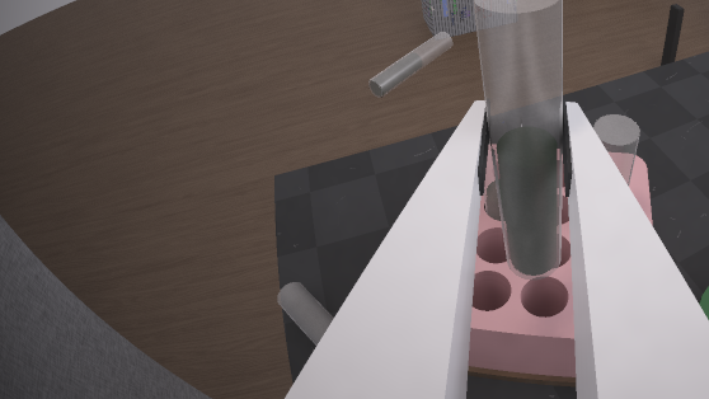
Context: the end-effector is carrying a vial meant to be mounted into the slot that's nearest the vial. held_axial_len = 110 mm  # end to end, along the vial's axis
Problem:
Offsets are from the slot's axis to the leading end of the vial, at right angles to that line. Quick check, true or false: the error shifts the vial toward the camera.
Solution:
True

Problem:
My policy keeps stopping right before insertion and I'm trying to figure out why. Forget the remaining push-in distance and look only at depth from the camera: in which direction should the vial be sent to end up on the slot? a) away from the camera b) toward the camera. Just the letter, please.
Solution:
a

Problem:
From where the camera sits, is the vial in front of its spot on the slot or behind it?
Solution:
in front

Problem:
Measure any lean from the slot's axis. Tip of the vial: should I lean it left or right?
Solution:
Left.

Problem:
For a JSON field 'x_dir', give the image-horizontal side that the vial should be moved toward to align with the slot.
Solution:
right
